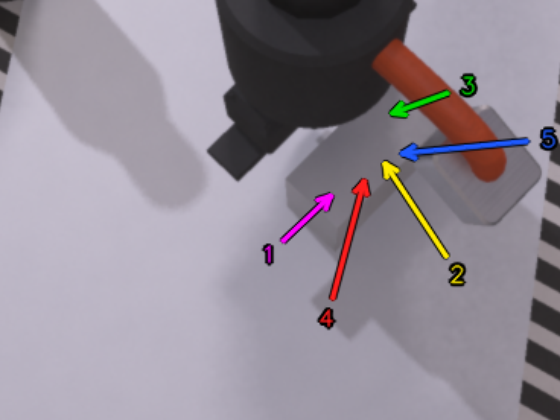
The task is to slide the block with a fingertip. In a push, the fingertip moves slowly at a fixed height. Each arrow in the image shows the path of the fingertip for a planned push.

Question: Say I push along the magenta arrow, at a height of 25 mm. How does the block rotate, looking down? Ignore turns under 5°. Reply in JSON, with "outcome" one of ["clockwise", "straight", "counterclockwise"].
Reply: {"outcome": "straight"}
